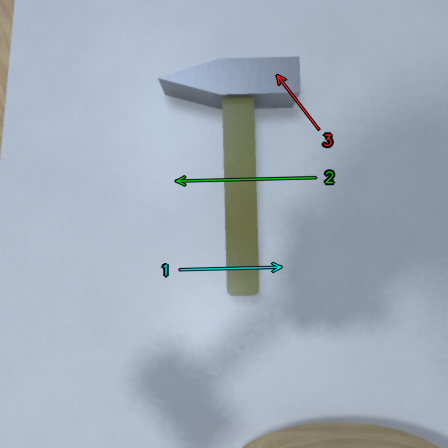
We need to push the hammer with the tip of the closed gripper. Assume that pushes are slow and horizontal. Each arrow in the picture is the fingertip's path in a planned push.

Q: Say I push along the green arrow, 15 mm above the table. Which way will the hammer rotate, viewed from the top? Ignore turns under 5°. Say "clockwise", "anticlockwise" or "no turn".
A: clockwise
